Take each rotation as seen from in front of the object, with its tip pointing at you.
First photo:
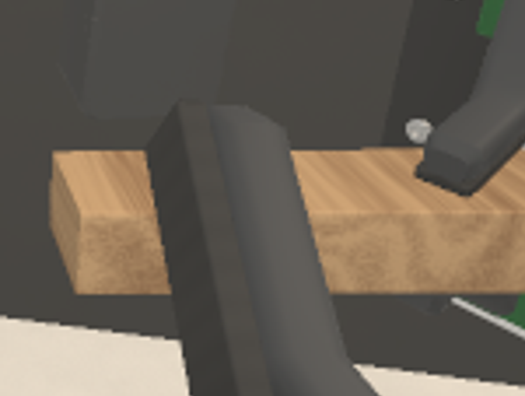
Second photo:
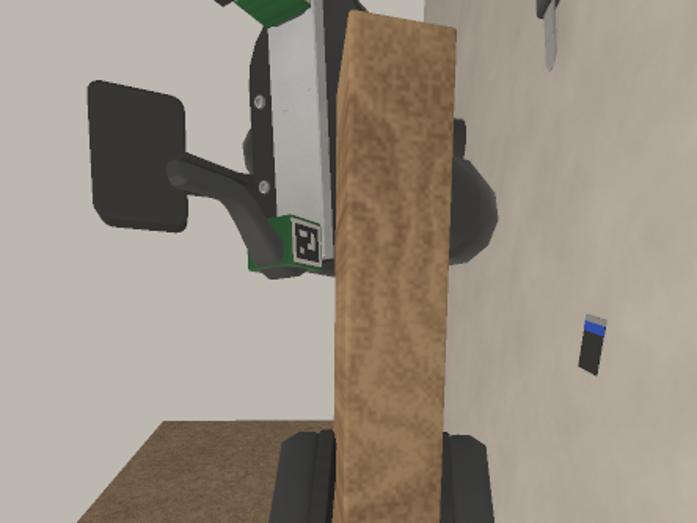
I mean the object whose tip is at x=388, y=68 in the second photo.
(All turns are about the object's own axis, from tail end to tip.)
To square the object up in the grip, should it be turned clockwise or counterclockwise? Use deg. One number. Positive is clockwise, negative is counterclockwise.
10

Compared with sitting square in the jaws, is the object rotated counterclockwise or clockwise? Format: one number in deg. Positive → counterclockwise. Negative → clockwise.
10
